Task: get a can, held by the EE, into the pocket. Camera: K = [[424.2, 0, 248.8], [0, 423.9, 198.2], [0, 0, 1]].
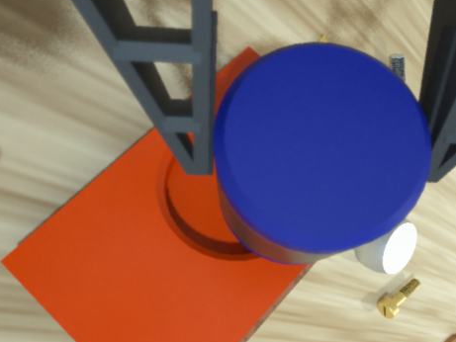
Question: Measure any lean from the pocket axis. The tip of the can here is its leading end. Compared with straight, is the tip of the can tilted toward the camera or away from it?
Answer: The tip is tilted 6° away from the camera.

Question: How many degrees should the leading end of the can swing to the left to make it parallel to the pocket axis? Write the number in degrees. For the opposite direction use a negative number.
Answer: 0

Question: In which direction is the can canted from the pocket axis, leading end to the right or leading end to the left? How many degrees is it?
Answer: 0°

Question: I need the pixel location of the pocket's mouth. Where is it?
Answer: [235, 182]

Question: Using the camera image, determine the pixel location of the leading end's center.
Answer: [291, 191]

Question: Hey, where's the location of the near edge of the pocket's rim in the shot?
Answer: [212, 249]

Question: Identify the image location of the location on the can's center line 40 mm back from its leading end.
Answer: [325, 137]

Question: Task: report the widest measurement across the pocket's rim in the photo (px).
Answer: 143 px

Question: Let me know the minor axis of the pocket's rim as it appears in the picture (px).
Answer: 133 px

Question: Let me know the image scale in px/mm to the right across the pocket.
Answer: 3.6

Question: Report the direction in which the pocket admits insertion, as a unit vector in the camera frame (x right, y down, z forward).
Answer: [-0.08, 0.31, 0.95]

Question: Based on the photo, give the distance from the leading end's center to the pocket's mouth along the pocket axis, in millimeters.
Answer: 5.3 mm

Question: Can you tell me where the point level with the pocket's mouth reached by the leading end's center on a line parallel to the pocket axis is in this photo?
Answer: [288, 198]

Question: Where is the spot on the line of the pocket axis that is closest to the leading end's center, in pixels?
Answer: [236, 175]
